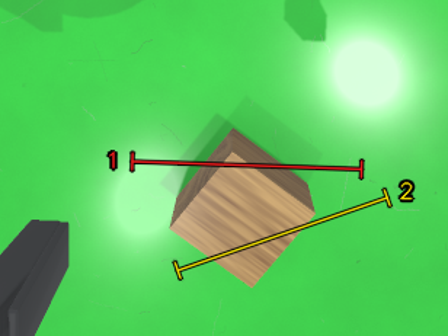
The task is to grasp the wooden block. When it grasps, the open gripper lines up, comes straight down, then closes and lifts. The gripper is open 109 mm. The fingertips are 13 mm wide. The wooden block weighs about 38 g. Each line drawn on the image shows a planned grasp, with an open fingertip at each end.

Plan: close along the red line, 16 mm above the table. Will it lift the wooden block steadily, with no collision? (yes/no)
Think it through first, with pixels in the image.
Open fingertips: (132, 161) and (361, 169)
Way in: clear.
The fingers overlap it by 12 mm from their tips.
They meet a corner or a slope.
That's too steep for friction to hold.
Answer: no
